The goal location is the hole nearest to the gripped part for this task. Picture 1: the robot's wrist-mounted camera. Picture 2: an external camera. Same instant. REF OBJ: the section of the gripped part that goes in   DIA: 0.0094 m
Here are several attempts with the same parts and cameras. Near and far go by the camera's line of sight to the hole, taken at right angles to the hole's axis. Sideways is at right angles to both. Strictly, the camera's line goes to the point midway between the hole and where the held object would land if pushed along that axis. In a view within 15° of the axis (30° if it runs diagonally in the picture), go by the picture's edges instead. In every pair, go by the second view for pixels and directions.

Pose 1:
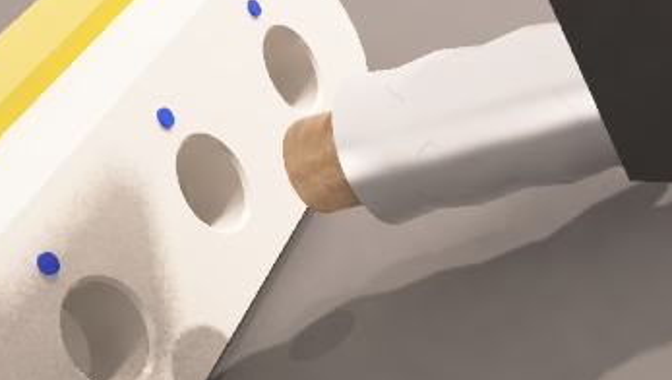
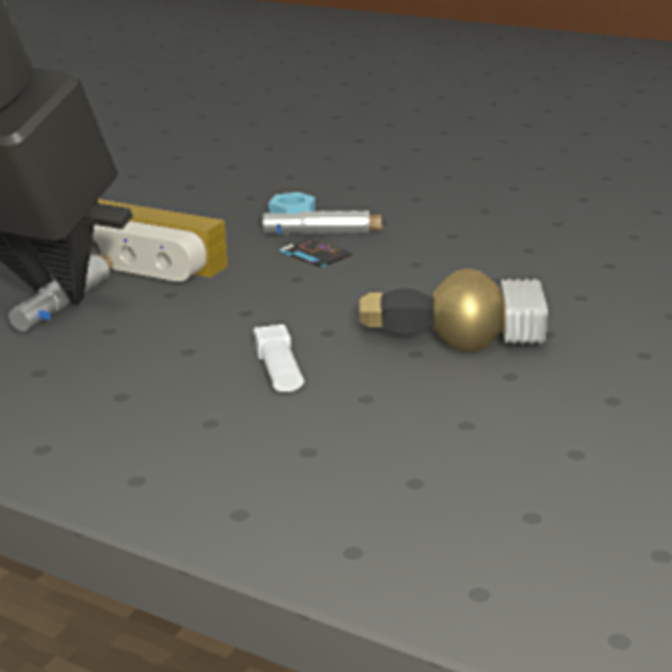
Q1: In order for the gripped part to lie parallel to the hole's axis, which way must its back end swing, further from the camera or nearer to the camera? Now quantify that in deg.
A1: 2° nearer
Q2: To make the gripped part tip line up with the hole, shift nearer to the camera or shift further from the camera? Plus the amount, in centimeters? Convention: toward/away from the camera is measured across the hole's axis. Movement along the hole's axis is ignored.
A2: 0.30 cm nearer
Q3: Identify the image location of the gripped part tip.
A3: (106, 262)
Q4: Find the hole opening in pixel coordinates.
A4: (127, 254)
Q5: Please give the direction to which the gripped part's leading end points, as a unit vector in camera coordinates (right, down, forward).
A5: [0.40, -0.45, 0.80]

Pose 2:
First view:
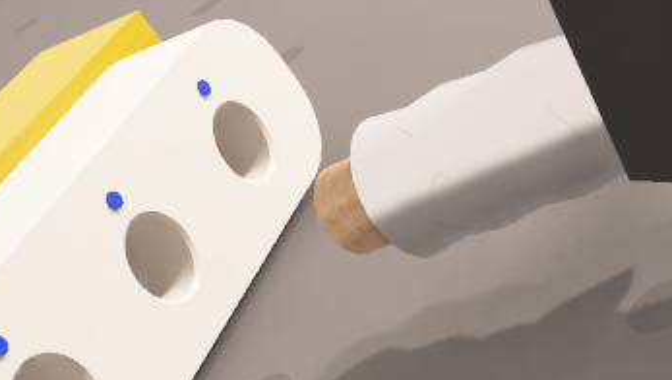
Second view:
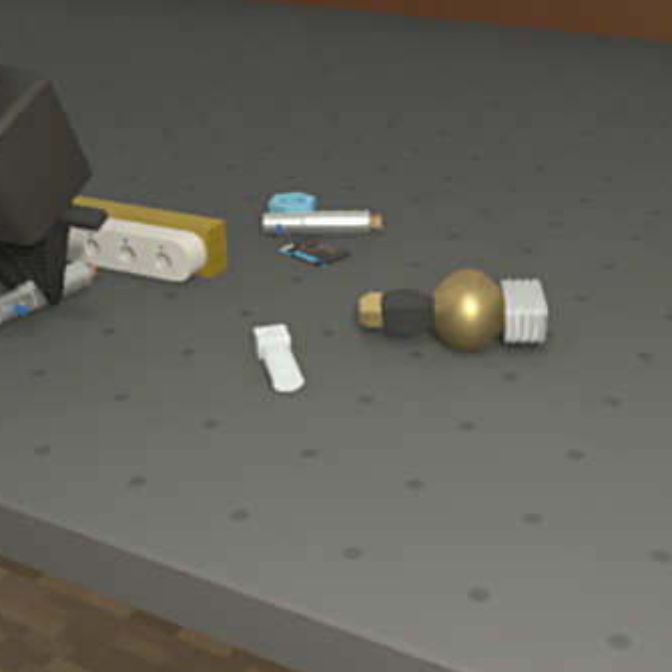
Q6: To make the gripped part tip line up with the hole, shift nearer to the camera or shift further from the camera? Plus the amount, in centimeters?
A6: 0.36 cm nearer
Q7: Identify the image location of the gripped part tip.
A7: (89, 270)
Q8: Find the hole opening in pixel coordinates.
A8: (127, 254)
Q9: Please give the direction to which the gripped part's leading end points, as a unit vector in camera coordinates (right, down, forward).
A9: [0.42, -0.32, 0.85]
